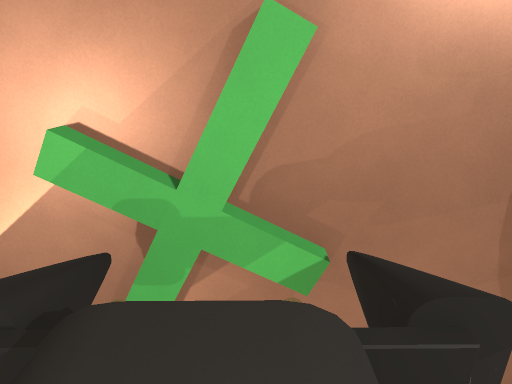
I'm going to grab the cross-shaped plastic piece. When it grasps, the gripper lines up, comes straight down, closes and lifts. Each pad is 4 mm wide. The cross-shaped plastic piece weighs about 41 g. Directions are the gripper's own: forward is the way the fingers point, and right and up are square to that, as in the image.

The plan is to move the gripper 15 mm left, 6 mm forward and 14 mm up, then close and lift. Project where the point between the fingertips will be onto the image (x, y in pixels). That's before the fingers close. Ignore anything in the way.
[188, 216]

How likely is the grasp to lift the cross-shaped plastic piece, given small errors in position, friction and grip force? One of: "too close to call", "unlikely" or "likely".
likely

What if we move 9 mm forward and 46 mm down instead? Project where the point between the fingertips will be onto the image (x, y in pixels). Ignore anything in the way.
[234, 337]

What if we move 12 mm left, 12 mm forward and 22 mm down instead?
[204, 286]

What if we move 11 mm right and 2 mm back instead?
[259, 259]

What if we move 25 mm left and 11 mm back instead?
[152, 274]
